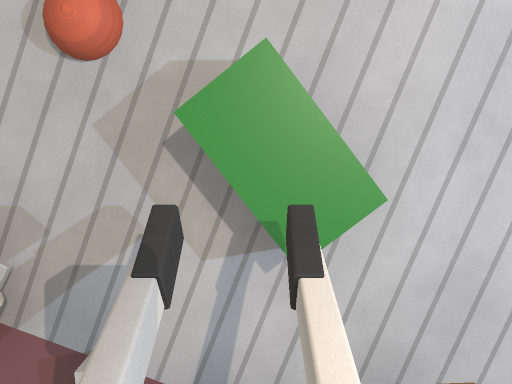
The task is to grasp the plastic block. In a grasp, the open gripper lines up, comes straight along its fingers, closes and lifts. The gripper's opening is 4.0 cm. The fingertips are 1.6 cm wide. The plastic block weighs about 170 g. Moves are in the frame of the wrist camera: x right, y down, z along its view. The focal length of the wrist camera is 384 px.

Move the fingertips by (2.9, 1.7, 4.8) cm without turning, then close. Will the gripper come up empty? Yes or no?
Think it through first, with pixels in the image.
Open fingertips: (257, 248) and (336, 248)
Their height above the table: 2.1 cm
Way in: clear.
The fingers overlap it by 1.8 cm from their tips.
They only catch its edge, so the first finger pushes it aside.
Answer: Yes

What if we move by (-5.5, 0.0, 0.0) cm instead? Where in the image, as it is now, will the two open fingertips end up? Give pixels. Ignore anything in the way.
(37, 222) and (142, 222)

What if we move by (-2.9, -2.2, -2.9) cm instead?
(68, 156) and (199, 156)
